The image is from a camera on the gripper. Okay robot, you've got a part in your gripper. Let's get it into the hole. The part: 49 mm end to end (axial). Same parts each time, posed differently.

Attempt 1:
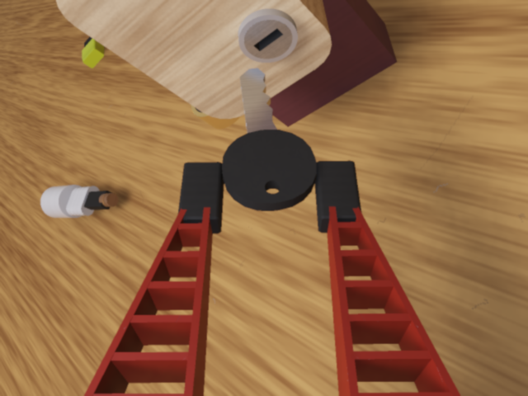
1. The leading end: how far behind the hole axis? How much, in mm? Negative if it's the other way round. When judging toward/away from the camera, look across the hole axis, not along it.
3.5
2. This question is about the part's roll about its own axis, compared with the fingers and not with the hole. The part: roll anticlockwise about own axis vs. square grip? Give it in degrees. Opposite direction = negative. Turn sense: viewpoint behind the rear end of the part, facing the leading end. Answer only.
0
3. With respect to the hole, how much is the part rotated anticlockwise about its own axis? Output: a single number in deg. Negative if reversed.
-39
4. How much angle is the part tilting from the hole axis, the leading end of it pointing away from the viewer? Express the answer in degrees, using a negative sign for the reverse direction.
2
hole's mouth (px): (268, 40)

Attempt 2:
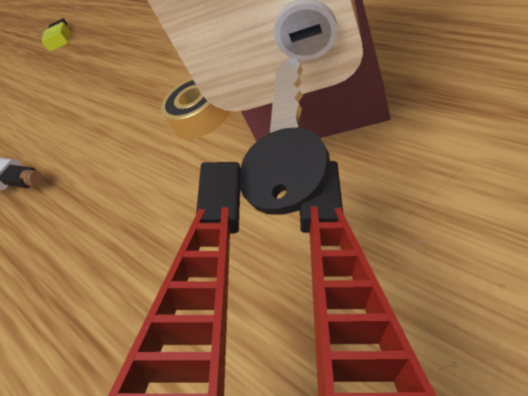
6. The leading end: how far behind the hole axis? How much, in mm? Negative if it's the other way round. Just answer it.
6.5
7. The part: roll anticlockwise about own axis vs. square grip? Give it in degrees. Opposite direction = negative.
23
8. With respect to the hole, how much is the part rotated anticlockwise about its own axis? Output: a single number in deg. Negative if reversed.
2
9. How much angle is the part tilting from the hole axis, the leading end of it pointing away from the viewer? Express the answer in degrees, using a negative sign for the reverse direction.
-13
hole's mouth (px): (305, 33)
